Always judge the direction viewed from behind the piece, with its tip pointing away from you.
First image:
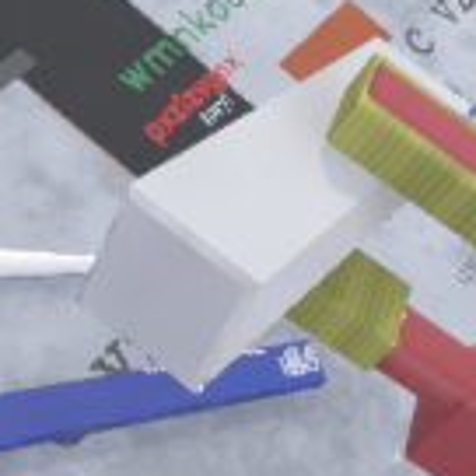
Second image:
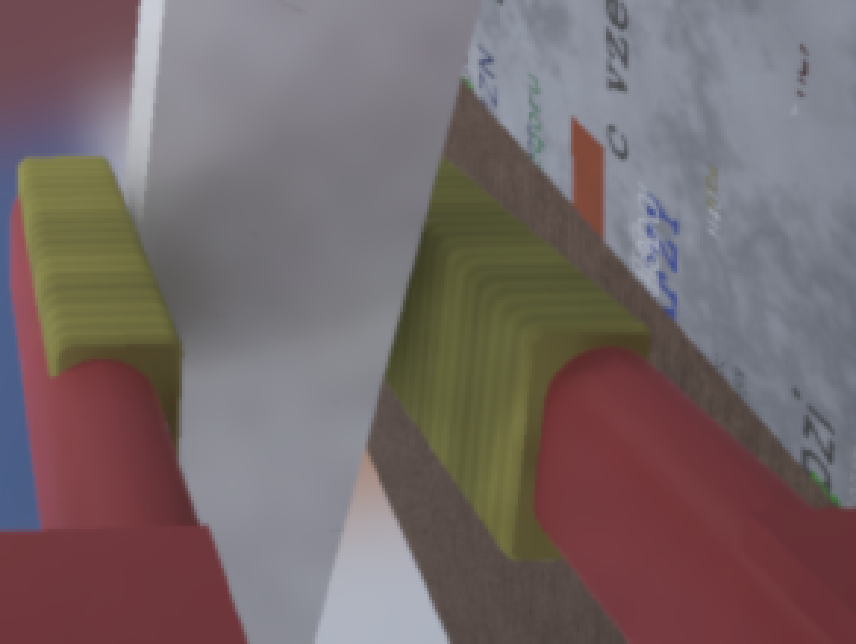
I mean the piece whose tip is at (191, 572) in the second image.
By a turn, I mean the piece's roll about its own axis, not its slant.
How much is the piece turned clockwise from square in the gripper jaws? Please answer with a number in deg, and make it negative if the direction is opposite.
8.0

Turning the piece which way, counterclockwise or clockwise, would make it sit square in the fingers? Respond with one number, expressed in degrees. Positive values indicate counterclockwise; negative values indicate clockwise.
8.0
